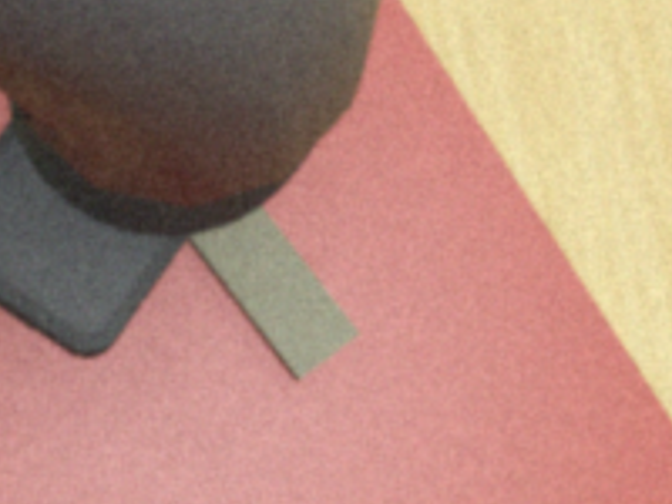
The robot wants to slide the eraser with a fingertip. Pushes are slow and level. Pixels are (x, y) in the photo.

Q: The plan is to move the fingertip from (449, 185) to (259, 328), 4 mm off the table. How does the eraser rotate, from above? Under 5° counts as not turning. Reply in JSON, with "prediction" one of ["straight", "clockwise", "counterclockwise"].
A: {"prediction": "clockwise"}
